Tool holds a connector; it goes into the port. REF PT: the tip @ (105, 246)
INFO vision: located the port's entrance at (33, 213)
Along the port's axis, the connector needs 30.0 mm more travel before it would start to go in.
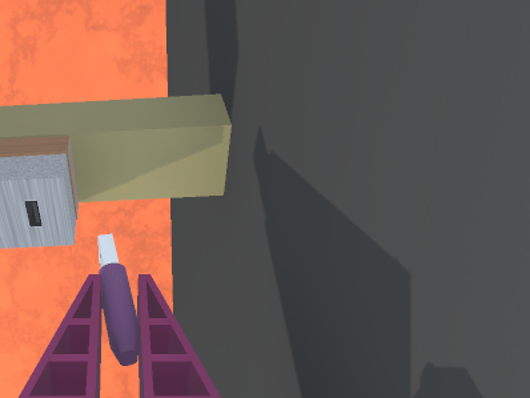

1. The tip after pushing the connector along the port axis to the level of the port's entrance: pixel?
(105, 189)

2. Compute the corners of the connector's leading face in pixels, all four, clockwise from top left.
(97, 234), (112, 233), (112, 256), (98, 258)

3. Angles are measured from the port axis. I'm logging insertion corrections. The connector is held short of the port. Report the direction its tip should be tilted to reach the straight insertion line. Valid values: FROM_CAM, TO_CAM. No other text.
FROM_CAM

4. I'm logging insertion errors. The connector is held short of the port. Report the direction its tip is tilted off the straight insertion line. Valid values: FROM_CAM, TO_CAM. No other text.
TO_CAM

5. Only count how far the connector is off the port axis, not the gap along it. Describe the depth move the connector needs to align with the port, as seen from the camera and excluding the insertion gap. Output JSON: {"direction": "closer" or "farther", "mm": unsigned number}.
{"direction": "farther", "mm": 15}

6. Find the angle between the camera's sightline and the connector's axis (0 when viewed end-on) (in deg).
51.8 degrees

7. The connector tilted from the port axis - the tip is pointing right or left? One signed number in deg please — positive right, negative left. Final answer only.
-10.7

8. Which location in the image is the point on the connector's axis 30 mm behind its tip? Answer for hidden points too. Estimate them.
(122, 328)
